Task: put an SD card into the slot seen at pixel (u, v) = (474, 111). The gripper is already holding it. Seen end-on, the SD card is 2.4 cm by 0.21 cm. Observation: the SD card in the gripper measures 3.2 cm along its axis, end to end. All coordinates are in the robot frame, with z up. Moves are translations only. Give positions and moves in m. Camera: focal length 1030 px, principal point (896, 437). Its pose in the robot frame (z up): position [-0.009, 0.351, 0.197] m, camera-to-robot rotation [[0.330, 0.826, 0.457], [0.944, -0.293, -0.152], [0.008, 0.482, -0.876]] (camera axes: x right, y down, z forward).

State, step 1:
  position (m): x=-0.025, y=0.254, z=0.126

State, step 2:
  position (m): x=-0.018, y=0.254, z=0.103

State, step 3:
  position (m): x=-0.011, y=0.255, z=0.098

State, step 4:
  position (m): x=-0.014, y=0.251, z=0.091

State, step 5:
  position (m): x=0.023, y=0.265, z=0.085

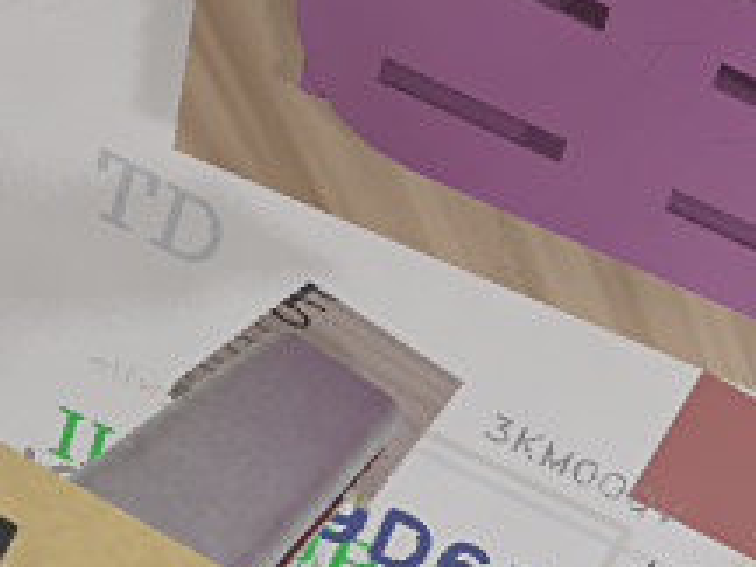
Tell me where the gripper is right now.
x=0.023, y=0.265, z=0.085
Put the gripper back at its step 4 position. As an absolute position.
x=-0.014, y=0.251, z=0.091
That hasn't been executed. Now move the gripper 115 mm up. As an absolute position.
x=0.023, y=0.265, z=0.200
